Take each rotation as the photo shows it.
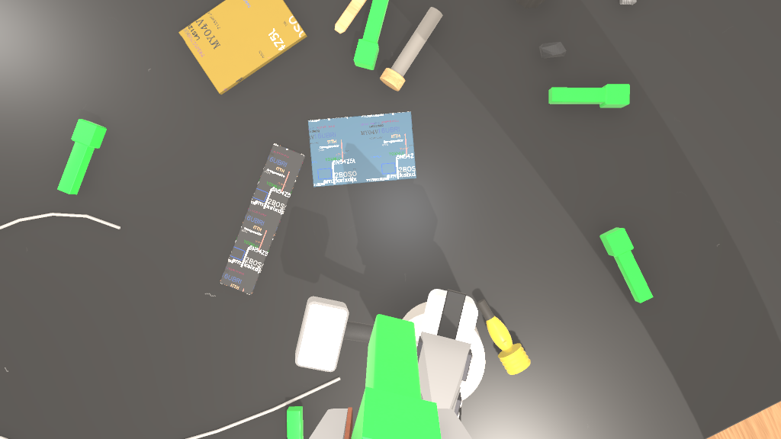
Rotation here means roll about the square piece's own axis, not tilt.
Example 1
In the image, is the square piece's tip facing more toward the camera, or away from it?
away

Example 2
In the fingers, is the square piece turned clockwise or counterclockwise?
clockwise

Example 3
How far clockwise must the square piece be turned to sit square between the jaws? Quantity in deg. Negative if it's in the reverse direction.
-15
